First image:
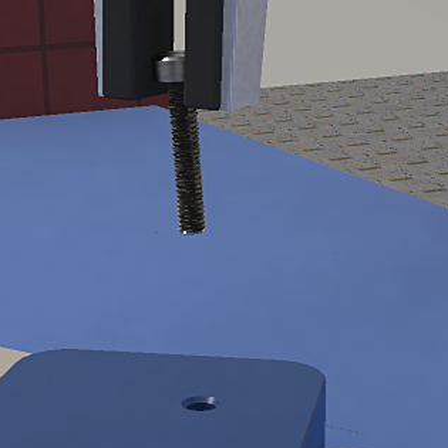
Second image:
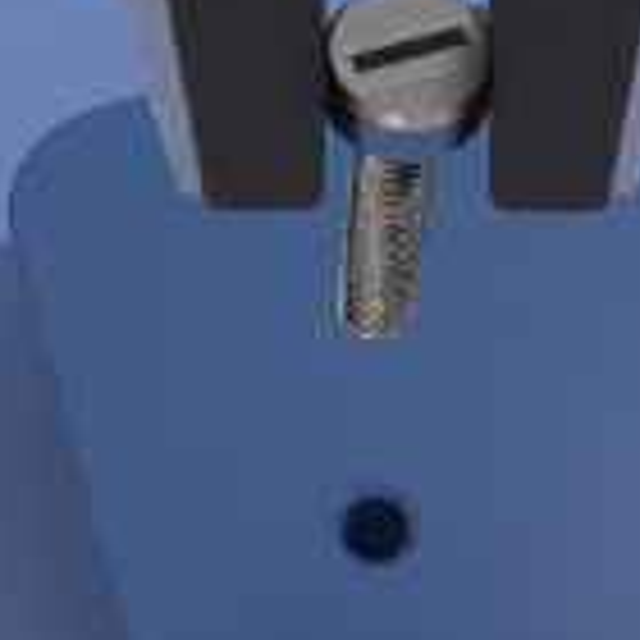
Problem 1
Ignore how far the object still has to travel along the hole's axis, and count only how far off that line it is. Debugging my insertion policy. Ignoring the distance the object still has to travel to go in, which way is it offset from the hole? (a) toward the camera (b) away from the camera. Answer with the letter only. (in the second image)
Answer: b

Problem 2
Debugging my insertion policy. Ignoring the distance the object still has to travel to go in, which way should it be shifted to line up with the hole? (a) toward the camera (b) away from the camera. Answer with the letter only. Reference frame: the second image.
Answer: a

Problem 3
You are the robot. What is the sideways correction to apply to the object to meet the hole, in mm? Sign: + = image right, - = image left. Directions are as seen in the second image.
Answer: +1.2 mm

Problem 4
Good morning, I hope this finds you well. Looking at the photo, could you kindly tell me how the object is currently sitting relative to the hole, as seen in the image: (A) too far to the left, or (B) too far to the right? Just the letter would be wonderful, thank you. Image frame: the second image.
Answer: A

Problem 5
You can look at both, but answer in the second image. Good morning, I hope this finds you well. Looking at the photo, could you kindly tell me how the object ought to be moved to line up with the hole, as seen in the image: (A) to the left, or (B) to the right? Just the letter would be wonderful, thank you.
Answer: B

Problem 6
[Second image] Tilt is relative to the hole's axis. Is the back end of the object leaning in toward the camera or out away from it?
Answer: away

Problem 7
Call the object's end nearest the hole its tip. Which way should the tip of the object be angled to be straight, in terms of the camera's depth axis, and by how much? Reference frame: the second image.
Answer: Away from the camera, 2°

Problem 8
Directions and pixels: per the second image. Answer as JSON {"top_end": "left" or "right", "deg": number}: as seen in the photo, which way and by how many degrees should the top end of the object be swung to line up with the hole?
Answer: {"top_end": "left", "deg": 2}

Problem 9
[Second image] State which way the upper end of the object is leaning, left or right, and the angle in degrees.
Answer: Right, 2 degrees
